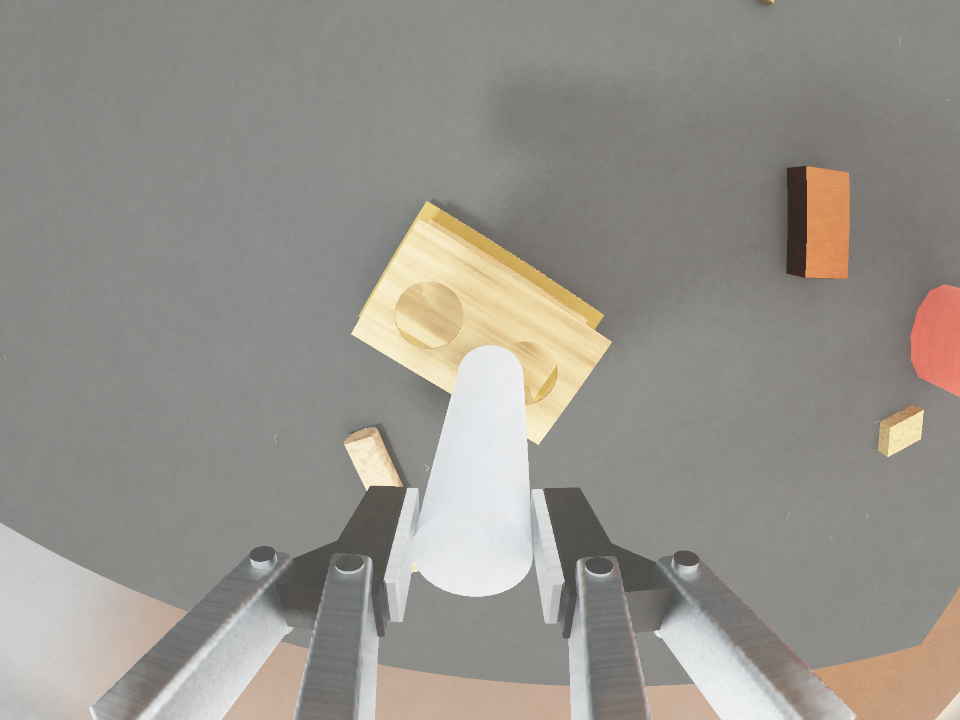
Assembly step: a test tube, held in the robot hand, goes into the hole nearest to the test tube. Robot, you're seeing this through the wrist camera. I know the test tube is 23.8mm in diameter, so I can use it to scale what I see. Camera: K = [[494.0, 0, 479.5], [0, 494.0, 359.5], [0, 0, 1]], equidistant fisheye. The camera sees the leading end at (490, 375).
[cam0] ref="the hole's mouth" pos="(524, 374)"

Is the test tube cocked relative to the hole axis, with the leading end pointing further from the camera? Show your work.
If it were straight, the test tube would be seen about 18° from end-on
It's seen about 22° from end-on
Its rear end leans 22 - 18 = 4° further from the camera, so its leading end points nearer to the camera
Answer: No
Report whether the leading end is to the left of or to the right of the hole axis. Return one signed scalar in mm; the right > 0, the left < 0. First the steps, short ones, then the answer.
Leading end at (490, 375), hole at (524, 374)
Gap along the axis ≈ 5.7 mm
Pushed straight in, it lands at (490, 370)
Its miss has a component of 32.7 px to the left
Scale that way ≈ 2.66 px/mm
Offset = 32.7 / 2.66 = 12.3 mm
Answer: -12.3
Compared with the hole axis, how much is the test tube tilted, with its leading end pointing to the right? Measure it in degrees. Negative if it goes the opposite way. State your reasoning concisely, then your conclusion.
Leading end at (490, 375)
50 mm back along its center line: (483, 444)
If it were straight, that would be at (494, 432)
The difference has a component of 13.4 px to the left
At about 3.69 px/mm, that's 13.4 / 3.69 = 3.6 mm
Its rear end leans asin(3.6 / 50) = 4° that way, so its leading end points to the right
Answer: 4
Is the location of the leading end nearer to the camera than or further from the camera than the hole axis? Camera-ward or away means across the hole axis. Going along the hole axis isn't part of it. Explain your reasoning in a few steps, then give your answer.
Leading end at (490, 375), hole at (524, 374)
Gap along the axis ≈ 5.7 mm
Pushed straight in, it lands at (490, 370)
Its miss has a component of 9.3 px nearer to the camera
Scale that way ≈ 2.53 px/mm
Offset = 9.3 / 2.53 = 3.7 mm
Answer: Nearer
